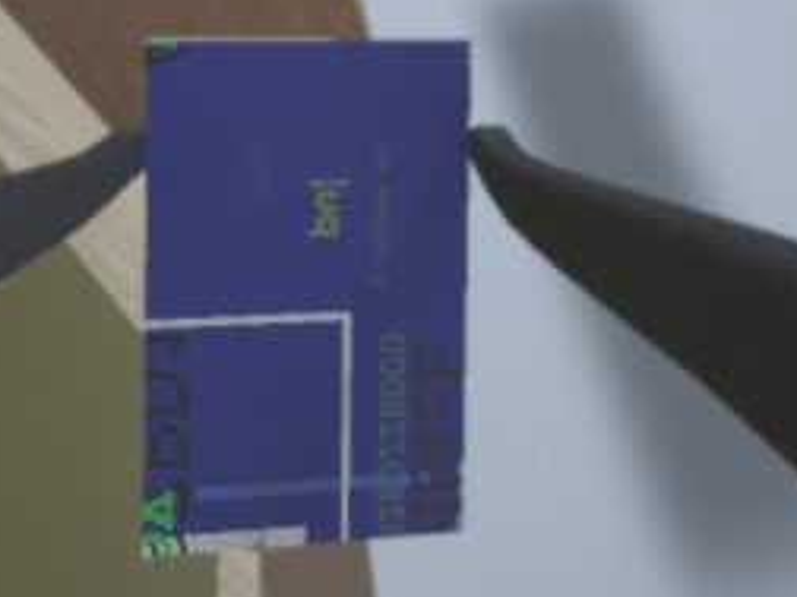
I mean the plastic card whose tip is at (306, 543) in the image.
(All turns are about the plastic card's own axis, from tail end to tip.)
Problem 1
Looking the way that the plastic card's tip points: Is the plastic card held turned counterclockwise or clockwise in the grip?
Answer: counterclockwise
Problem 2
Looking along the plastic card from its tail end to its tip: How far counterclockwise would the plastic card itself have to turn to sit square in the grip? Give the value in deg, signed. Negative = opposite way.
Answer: -6.0
